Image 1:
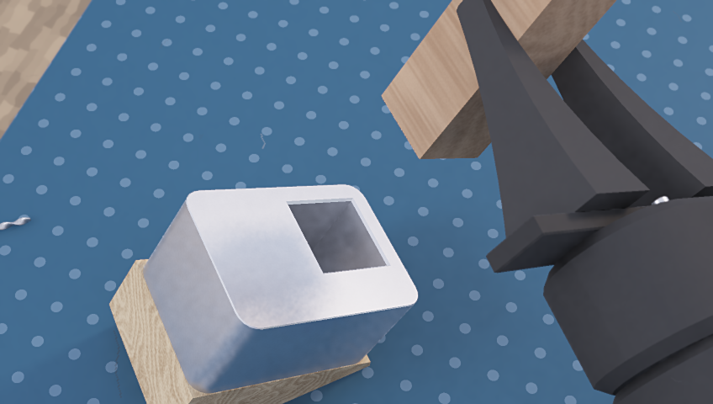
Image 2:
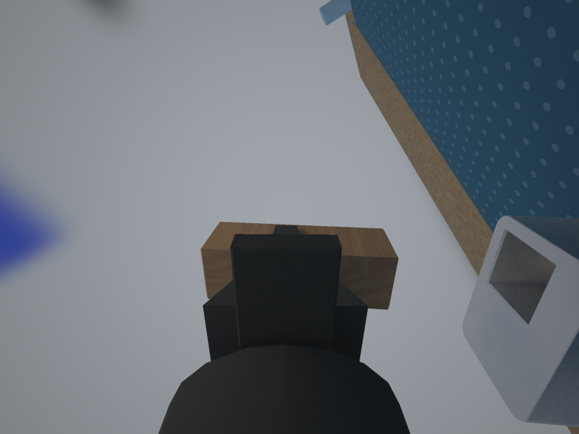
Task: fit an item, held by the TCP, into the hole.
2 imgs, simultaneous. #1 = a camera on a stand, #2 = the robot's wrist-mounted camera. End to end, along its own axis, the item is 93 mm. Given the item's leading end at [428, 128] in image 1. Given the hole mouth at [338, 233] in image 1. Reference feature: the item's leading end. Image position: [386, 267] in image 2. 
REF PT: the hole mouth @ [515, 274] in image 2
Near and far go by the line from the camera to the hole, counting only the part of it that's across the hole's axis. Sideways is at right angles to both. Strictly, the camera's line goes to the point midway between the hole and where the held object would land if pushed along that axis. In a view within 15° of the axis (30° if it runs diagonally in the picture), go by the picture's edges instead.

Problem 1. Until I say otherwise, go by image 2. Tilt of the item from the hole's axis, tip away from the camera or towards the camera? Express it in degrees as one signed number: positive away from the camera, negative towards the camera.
0
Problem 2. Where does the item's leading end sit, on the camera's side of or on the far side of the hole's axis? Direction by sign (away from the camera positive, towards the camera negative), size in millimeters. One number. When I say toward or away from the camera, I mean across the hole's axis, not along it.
-1.4
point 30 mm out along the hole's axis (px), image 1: [376, 187]
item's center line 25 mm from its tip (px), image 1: [466, 81]
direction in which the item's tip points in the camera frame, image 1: [-0.49, 0.62, 0.61]
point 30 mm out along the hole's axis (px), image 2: [454, 271]
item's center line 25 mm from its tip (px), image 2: [338, 264]
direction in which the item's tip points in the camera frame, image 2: [1.00, 0.04, -0.06]
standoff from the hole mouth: 65.4 mm
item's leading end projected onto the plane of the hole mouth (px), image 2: [517, 274]
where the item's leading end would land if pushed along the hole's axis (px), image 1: [342, 235]
